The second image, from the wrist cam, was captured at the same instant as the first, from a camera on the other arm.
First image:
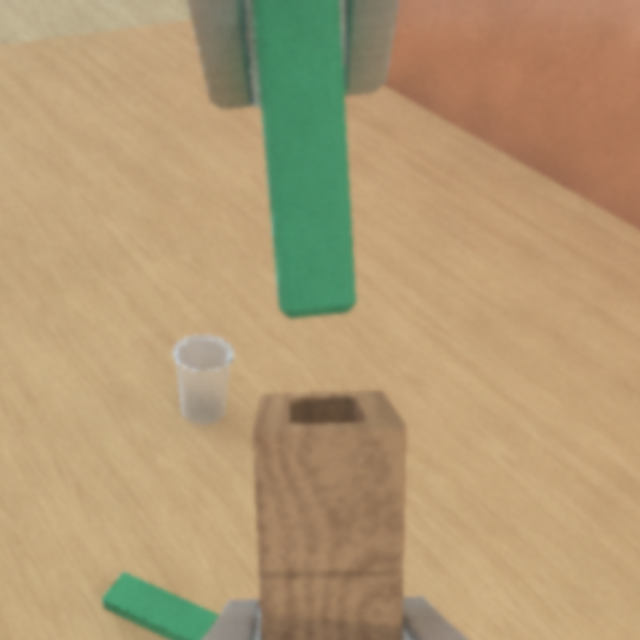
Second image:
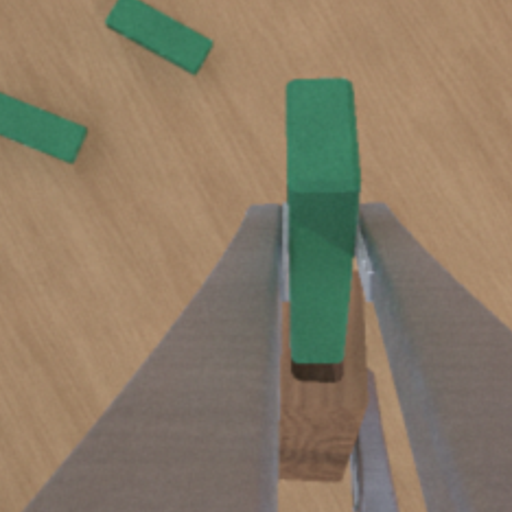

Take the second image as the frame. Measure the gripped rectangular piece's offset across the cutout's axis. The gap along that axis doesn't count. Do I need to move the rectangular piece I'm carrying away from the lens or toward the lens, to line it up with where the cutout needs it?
I need to move it away from the lens.
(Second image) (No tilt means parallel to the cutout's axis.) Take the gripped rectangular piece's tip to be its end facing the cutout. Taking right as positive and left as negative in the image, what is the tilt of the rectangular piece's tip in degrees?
3°
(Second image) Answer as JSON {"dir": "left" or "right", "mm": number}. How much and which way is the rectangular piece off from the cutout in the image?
{"dir": "left", "mm": 0.9}
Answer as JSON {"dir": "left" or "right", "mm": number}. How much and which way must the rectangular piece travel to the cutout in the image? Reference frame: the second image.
{"dir": "right", "mm": 0.9}
